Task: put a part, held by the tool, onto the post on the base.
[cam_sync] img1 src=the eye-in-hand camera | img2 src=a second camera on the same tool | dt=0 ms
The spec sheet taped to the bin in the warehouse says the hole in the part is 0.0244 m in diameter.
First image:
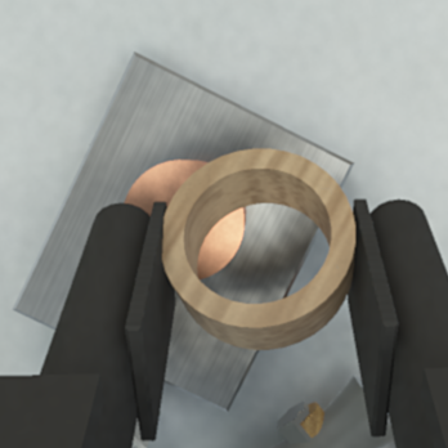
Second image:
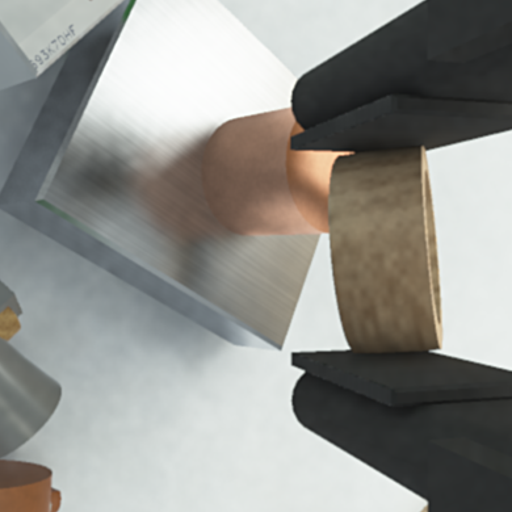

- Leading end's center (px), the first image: [264, 263]
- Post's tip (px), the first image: [183, 221]
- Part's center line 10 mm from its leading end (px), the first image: [259, 241]
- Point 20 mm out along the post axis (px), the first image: [170, 231]
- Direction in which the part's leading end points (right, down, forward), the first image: [0.07, 0.40, 0.91]
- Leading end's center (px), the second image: [347, 254]
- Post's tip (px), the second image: [331, 167]
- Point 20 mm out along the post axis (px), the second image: [428, 156]
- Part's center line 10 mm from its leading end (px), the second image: [410, 248]
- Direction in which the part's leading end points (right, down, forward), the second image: [-0.95, 0.08, 0.30]
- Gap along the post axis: 9.5 mm
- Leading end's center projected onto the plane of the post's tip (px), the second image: [304, 254]
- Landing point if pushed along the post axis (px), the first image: [263, 257]

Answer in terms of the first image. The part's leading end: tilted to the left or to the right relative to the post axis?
Right

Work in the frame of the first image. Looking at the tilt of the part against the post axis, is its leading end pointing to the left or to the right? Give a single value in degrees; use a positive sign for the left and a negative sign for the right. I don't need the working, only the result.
-5.2

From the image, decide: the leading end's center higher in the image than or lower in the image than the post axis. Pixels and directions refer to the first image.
Lower

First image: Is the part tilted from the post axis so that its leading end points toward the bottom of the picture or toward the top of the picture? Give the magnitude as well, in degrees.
29.6° down

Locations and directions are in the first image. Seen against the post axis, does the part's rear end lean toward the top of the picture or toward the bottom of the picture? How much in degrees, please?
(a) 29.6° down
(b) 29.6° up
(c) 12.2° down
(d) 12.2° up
b
